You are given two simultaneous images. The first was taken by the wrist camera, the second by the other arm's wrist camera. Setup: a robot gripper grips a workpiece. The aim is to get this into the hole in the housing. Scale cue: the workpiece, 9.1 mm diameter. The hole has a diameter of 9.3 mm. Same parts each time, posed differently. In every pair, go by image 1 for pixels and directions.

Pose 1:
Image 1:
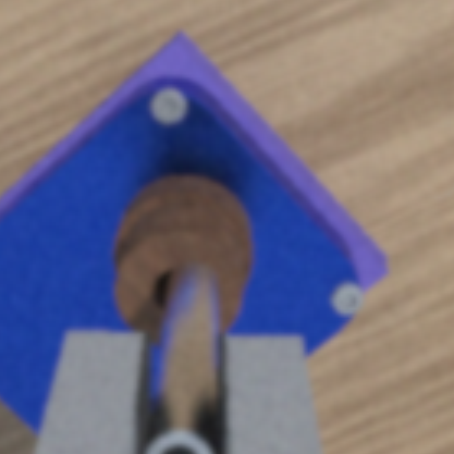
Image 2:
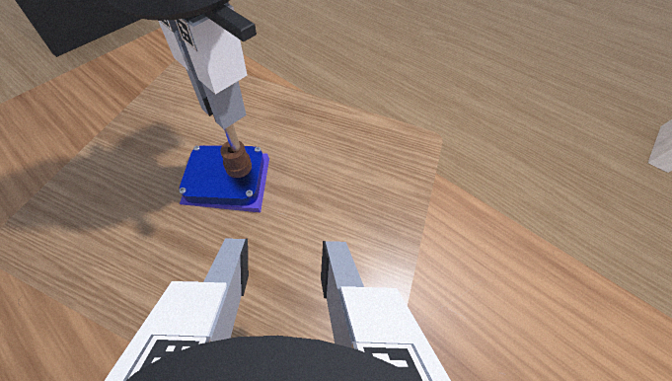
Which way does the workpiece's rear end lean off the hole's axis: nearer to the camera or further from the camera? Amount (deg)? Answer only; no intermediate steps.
0°
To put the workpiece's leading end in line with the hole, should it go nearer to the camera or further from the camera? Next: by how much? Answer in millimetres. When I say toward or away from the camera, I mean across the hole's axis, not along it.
2.8 mm further
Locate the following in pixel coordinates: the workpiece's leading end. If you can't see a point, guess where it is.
(194, 284)
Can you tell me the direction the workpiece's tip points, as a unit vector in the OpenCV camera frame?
[0.05, -0.30, 0.95]
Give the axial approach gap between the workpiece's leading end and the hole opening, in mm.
1.9

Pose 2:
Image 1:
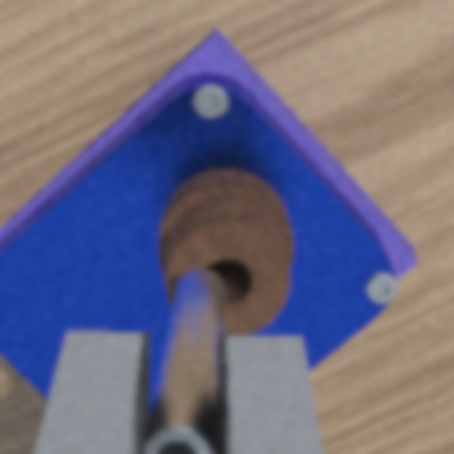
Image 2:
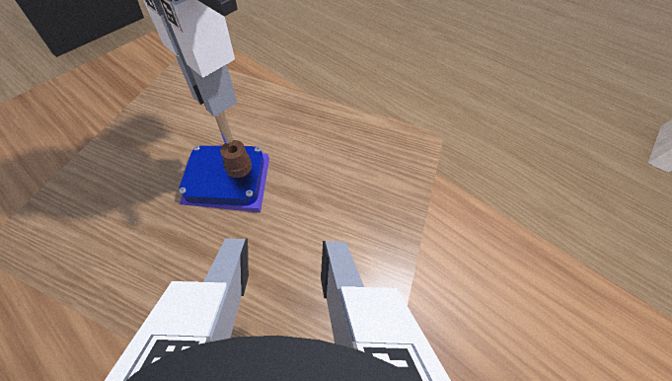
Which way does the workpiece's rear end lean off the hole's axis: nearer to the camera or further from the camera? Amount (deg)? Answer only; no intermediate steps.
2° nearer
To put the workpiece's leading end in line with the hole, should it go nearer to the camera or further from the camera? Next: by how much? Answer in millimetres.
1.4 mm further
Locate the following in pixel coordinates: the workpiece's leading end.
(201, 293)
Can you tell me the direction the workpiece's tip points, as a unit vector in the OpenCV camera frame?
[0.08, -0.27, 0.96]
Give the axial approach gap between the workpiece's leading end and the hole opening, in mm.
7.8
